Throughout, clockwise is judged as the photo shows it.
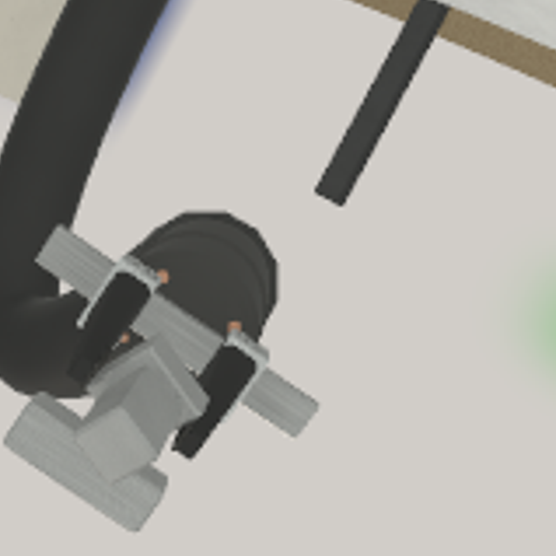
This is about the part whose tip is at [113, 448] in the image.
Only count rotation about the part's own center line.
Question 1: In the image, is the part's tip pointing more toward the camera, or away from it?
toward
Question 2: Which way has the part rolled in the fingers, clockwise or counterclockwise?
clockwise
